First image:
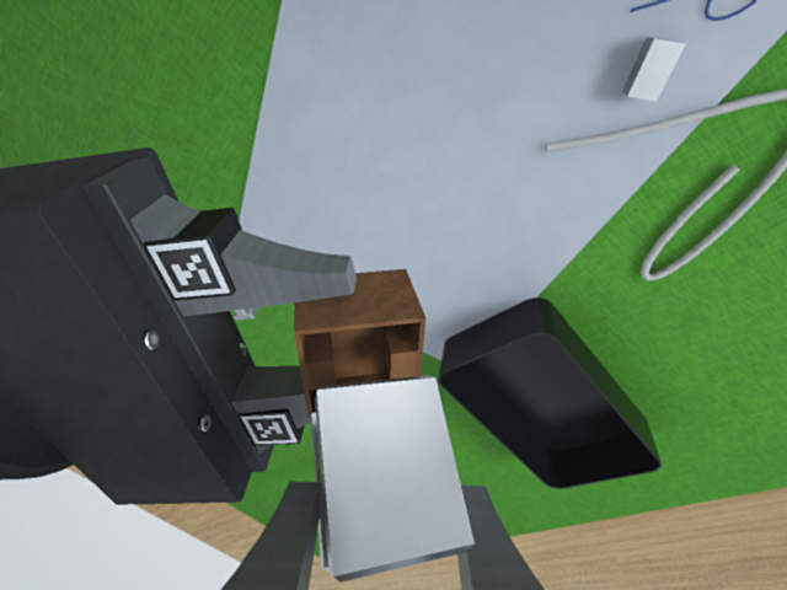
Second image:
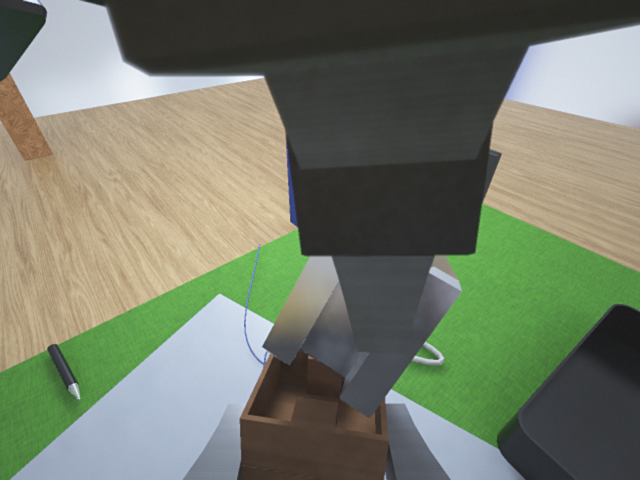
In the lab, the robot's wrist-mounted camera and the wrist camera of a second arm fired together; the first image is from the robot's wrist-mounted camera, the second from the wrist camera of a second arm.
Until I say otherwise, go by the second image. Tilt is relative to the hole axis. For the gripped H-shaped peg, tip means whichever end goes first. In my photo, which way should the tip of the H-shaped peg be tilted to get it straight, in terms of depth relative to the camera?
Toward the camera

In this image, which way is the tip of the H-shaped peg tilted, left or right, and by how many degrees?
Left, 25 degrees

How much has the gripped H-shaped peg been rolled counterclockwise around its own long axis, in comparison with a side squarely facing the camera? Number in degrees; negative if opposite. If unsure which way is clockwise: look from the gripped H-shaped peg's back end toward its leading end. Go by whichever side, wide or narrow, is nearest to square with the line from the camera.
4

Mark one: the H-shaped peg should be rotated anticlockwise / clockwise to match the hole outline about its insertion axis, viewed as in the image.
anticlockwise

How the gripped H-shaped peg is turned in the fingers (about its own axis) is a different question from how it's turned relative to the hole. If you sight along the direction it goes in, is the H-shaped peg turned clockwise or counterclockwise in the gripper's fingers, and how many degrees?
Clockwise, 13 degrees

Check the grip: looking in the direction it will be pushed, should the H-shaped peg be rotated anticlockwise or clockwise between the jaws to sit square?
It should be rotated anticlockwise between the jaws.
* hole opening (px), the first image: [363, 370]
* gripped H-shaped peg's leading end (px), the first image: [367, 396]
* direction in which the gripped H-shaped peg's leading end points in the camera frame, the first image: [-0.17, -0.86, 0.48]
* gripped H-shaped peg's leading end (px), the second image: [326, 352]
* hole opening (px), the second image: [321, 378]
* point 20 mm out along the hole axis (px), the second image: [324, 310]
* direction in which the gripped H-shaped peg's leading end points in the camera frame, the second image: [-0.45, 0.85, 0.29]
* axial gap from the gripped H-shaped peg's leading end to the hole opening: 8 mm
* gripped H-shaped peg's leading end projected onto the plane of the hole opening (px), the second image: [325, 378]
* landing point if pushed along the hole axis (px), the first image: [363, 373]
